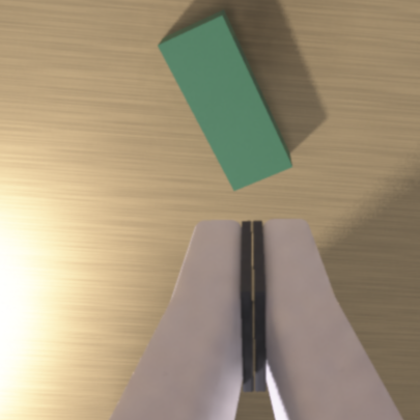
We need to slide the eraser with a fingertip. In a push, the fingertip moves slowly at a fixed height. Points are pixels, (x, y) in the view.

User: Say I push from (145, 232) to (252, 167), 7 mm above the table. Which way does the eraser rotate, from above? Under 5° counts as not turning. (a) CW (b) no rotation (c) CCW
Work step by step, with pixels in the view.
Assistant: In the view, it goes mostly right.
The center of mass is at (229, 103).
The push's line passes below the center of mass.
Pushing right, below the center of mass, turns it counterclockwise.
Answer: c
